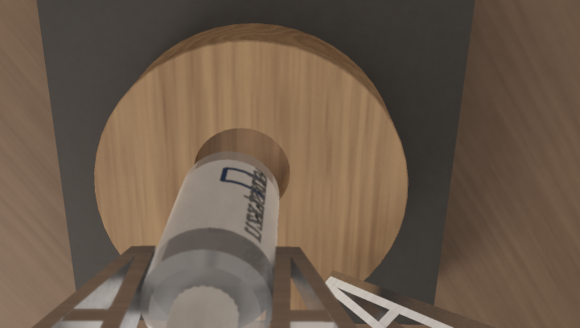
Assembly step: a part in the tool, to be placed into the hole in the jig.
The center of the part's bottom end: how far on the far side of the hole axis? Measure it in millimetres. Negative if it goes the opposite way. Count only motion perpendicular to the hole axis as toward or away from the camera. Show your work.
Leading end at (231, 192), hole at (241, 172)
Gap along the axis ≈ 45.9 mm
Pushed straight in, it lands at (245, 124)
Its miss has a component of 48.4 px closer to the camera
Scale that way ≈ 2.89 px/mm
Offset = 48.4 / 2.89 = 16.7 mm
Answer: -16.7

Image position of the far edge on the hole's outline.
(233, 214)

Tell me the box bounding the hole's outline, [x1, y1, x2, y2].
[194, 128, 289, 214]

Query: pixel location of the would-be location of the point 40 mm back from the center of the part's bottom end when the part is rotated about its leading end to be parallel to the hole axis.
(209, 295)

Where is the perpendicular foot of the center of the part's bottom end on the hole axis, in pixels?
(227, 251)

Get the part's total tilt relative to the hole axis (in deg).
0°
